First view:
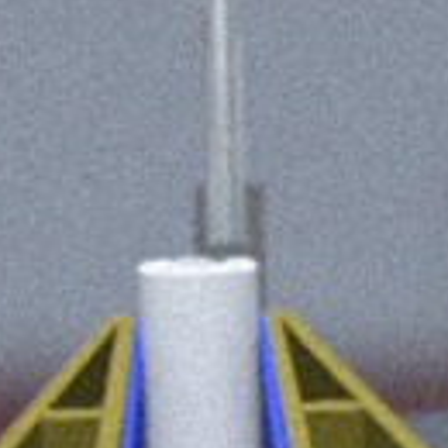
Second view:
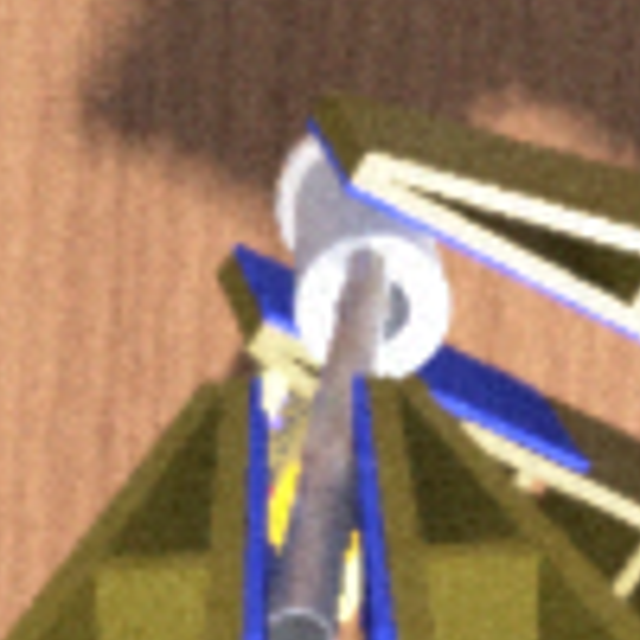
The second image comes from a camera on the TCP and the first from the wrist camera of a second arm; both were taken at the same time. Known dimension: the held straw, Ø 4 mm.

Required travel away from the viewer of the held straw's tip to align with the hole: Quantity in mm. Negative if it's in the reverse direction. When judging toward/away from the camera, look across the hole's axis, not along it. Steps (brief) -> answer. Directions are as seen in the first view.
The first view: tip at [227, 243], hole at [197, 264]
The second view: tip at [368, 270], hole at [372, 310]
Let g be the gap along the axis, d the offset away from the first view's camera, and s the offset to the right in the first view
s ≈ 3.2 mm
In the first view it looks 2.1 mm out along the axis: 1.0 g + 0.08 d = 2.1
In the second view it looks 0.1 mm across the axis (right is positive): -0.78 d + 0.63 s = 0.1
Solving: g = 1.9 mm, d = 2.5 mm
Answer: -2.5
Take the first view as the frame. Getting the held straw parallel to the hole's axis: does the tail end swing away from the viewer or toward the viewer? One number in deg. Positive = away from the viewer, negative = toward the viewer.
-6
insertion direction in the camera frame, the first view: [0.03, 0.98, 0.20]
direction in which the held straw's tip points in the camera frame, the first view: [0.03, 0.99, 0.10]
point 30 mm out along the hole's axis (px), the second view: [388, 442]
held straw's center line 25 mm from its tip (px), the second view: [351, 357]
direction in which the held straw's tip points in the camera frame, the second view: [0.09, -0.37, 0.92]
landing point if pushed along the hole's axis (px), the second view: [367, 263]
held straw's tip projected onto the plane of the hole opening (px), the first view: [227, 261]
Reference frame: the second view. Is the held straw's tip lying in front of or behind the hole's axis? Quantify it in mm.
4.1 mm in front
